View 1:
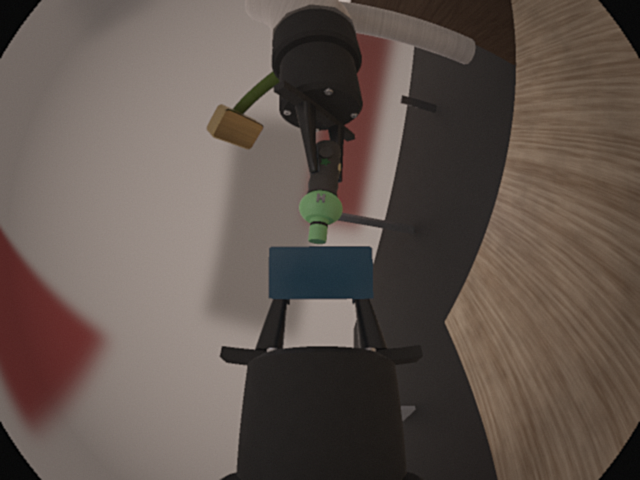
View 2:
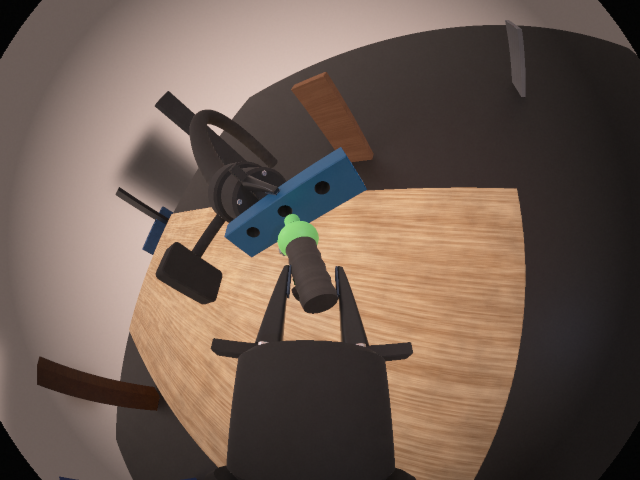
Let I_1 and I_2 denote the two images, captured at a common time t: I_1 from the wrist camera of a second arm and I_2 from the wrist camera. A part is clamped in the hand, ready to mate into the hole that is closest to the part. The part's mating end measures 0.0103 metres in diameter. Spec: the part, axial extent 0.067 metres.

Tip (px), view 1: (317,241)
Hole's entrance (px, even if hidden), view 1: (312,259)
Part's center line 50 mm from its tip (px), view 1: (325,167)
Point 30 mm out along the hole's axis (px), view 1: (312,205)
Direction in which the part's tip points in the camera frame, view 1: [-0.10, 0.95, -0.30]
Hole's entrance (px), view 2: (285,211)
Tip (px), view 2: (291,219)
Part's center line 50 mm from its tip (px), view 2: (311,278)
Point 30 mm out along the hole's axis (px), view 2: (285,240)
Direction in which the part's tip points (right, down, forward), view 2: [-0.29, -0.67, 0.69]
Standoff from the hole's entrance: 10.1 mm
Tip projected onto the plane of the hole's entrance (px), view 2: (291,211)
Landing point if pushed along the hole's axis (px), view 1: (317,260)
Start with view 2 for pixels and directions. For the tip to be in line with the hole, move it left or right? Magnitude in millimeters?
Left, 4.4 mm
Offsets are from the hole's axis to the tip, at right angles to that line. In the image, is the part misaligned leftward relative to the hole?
No
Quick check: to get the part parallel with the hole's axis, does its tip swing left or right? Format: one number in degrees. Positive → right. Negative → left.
10
